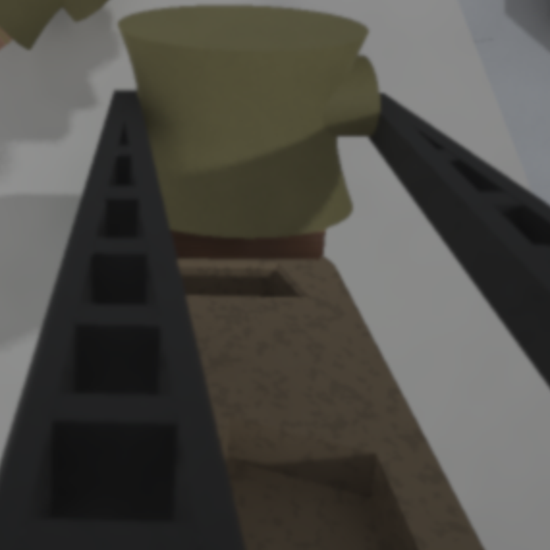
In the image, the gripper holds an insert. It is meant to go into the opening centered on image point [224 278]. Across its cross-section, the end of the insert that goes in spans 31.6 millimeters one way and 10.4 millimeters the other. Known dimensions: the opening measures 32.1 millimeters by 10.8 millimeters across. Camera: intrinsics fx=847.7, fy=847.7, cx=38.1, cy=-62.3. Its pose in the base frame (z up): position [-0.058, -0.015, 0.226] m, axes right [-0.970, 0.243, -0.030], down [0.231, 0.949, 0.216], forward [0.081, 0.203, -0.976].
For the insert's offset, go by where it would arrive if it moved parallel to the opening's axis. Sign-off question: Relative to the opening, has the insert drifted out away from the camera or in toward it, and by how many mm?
In toward the camera, 28 mm

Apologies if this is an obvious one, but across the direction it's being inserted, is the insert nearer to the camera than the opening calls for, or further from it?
nearer

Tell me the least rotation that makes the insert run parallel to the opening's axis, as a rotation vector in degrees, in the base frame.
[0, 0, 0]

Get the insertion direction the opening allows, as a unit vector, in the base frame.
[0.24, 0.97, 0.00]

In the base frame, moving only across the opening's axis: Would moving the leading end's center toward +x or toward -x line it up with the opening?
-x

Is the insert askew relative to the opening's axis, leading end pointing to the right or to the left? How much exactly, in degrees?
0°
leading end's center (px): (229, 243)
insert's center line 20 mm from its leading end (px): (235, 144)
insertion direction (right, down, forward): [0.00, 0.98, 0.22]
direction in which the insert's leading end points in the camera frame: [0.00, 0.98, 0.22]
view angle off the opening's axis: 56°
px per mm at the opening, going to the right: 4.6
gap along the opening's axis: 26 mm
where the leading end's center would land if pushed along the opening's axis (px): (222, 365)
